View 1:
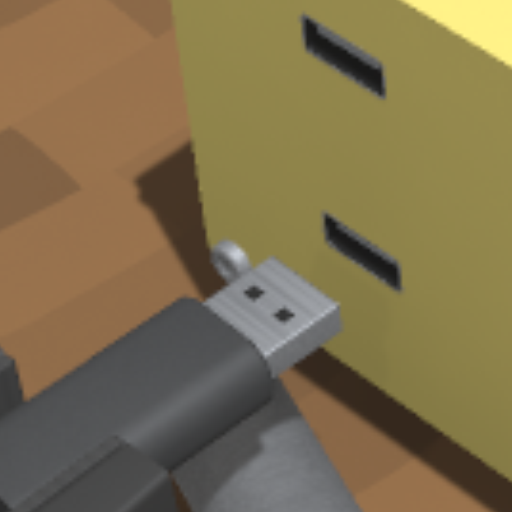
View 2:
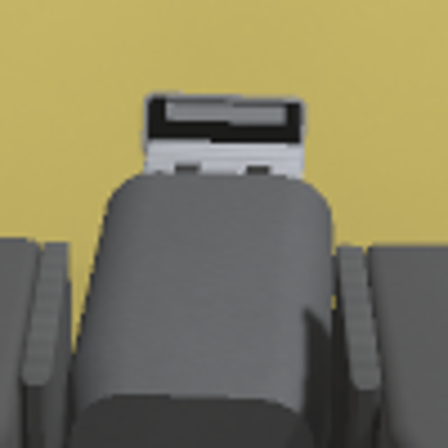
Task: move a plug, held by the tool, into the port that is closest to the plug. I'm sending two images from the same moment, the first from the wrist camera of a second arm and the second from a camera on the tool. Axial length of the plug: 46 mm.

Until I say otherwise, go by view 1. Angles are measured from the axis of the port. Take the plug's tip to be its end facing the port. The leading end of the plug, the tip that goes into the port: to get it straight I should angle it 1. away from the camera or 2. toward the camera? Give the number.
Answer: 1

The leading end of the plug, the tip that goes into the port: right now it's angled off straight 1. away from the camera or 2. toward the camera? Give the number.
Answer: 2

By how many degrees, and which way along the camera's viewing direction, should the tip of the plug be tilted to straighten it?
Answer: 2° away from the camera

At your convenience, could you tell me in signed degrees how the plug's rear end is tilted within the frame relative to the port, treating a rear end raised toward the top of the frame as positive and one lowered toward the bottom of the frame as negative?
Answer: +2°
